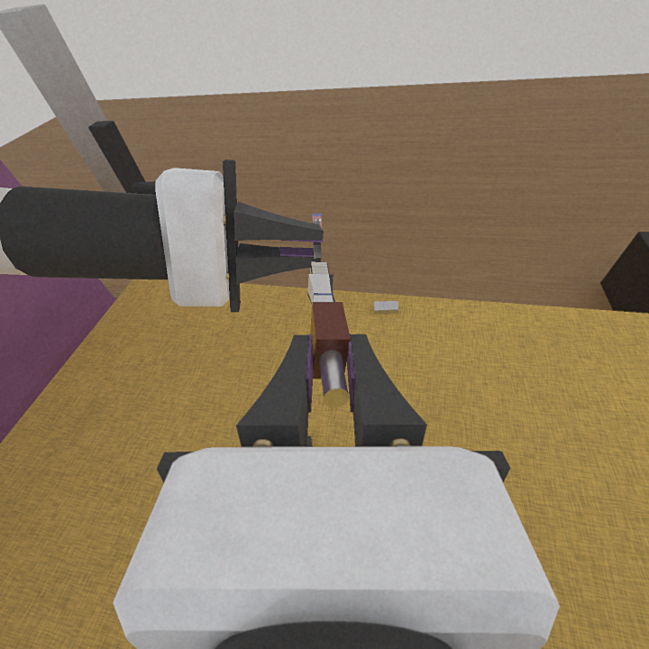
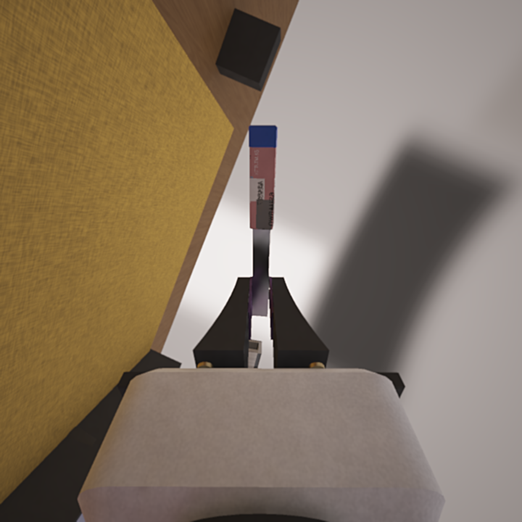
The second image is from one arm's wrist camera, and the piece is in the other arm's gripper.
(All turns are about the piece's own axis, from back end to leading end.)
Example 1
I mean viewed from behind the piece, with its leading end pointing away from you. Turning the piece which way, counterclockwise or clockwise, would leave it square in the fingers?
Counterclockwise
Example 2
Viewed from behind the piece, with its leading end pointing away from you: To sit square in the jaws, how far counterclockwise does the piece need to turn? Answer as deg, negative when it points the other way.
6
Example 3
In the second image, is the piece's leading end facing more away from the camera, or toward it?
Toward
